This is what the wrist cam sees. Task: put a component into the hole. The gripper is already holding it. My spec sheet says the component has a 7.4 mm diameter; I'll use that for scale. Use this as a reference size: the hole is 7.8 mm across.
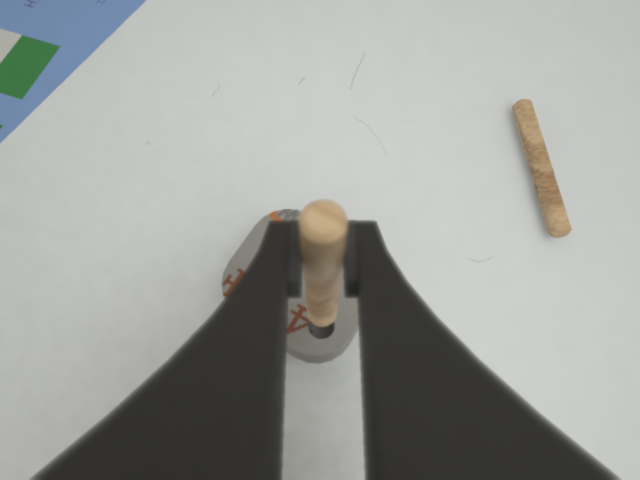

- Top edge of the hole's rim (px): (321, 312)
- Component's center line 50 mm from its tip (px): (323, 231)
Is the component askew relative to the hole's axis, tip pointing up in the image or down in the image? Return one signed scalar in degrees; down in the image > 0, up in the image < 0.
0
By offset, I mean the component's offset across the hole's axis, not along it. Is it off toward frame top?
No
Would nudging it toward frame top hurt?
No
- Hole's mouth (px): (321, 325)
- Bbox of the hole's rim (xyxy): [308, 312, 334, 339]
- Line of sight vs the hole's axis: 13 degrees
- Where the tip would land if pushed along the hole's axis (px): (321, 332)
